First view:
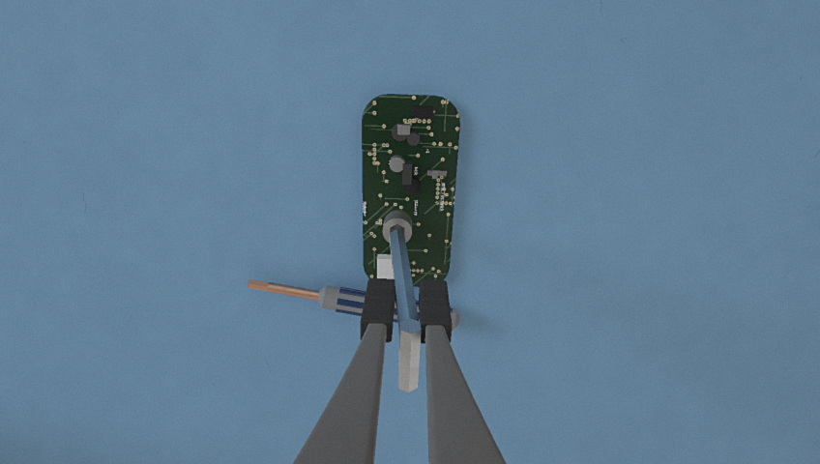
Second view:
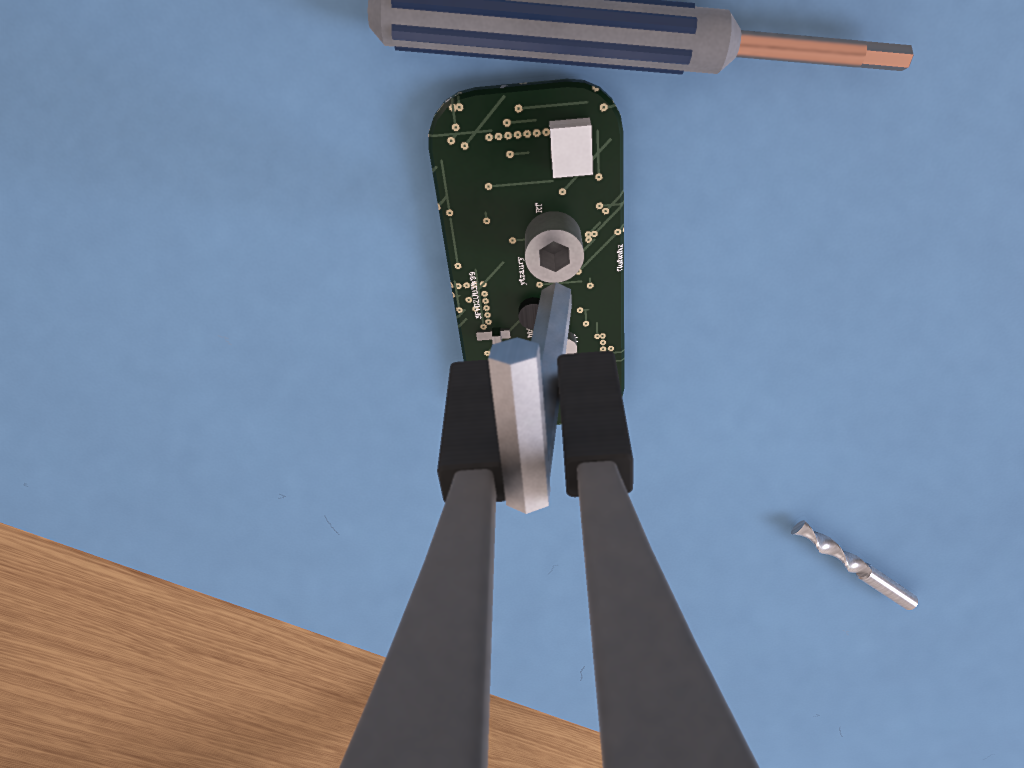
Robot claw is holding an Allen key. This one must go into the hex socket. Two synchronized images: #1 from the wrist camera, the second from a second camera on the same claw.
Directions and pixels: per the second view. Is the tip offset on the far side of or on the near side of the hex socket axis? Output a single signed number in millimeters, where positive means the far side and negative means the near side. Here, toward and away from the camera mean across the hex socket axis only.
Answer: 3.4
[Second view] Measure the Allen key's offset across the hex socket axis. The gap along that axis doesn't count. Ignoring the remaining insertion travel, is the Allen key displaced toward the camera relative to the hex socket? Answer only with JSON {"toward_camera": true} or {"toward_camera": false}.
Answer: {"toward_camera": false}
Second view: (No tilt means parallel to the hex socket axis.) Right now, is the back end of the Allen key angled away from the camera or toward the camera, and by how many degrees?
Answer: Toward the camera, 6 degrees
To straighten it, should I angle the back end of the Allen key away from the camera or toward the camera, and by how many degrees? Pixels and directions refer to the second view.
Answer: Away from the camera, 6 degrees
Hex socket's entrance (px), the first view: [397, 231]
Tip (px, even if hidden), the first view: [396, 236]
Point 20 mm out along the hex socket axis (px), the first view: [395, 250]
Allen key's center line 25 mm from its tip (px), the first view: [401, 268]
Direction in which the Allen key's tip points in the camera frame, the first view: [-0.10, -0.49, 0.87]
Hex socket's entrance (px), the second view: [554, 256]
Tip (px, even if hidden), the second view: [556, 296]
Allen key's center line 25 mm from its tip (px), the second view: [547, 352]
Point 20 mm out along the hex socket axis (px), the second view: [558, 301]
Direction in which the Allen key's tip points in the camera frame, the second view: [0.12, -0.54, 0.84]
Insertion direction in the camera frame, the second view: [0.00, -0.61, 0.79]
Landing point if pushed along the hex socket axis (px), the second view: [554, 269]
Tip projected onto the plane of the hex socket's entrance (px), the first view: [397, 225]
